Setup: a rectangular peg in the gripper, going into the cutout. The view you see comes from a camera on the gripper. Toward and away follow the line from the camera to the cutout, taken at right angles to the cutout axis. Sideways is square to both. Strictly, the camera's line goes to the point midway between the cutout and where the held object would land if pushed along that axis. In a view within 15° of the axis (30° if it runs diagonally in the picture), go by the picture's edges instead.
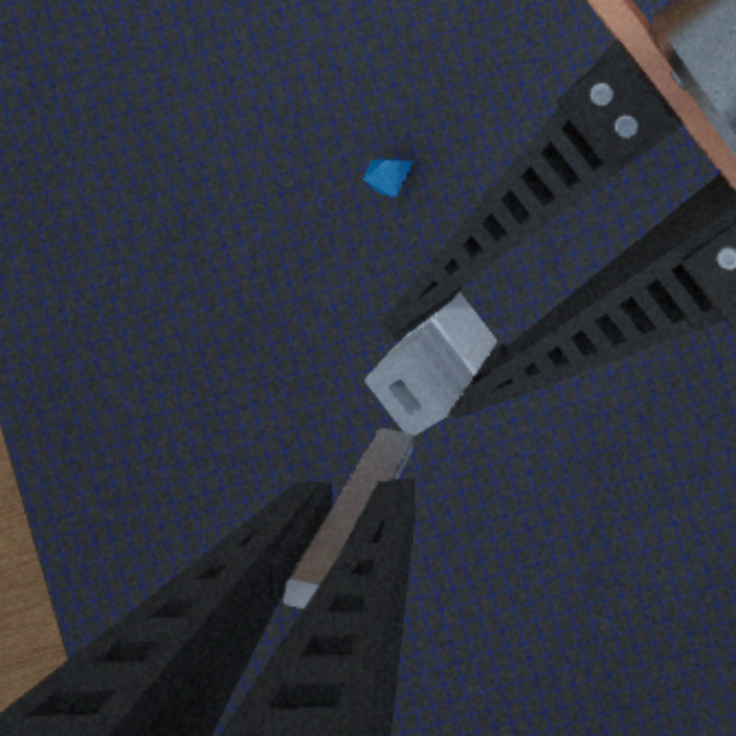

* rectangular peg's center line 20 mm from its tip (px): (352, 518)
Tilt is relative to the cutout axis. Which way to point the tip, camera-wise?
Toward the camera.
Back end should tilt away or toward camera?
away
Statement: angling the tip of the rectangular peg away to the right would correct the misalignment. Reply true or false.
true
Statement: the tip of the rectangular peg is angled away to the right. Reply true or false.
false
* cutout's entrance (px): (405, 397)
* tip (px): (395, 440)
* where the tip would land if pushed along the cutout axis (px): (421, 406)
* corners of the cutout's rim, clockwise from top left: (387, 386), (400, 378), (423, 407), (409, 415)
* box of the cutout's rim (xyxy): [387, 378, 423, 415]
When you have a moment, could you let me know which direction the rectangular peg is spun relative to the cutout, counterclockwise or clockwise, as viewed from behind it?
Counterclockwise
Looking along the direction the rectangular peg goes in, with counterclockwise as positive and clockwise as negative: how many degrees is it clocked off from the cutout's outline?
39°
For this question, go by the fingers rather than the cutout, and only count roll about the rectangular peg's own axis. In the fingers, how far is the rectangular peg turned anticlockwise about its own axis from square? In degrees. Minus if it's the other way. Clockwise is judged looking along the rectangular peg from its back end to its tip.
-14
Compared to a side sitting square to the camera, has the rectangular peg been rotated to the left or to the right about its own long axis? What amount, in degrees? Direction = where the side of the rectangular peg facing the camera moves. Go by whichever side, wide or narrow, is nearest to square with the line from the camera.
16° left
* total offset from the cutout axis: 4 mm
